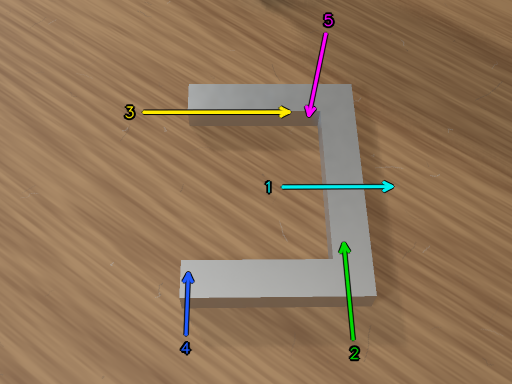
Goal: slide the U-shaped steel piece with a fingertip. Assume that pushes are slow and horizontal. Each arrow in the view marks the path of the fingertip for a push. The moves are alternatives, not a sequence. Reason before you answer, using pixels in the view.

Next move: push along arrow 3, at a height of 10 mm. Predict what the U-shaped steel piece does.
Center of mass: (296, 186)
Path: (143, 112) to (288, 112)
Looking along the push, its line passes 53 mm left of the center of mass.
Pushing on the left turns it clockwise.
Answer: It slides, and turns clockwise by about 30° (seen from above).

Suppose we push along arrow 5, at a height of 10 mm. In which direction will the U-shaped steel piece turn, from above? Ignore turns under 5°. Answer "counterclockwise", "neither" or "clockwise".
Center of mass: (296, 186)
Path: (325, 33) to (308, 115)
Looking along the push, its line passes 1 mm right of the center of mass.
That leaves almost no lever to turn it.
Answer: neither
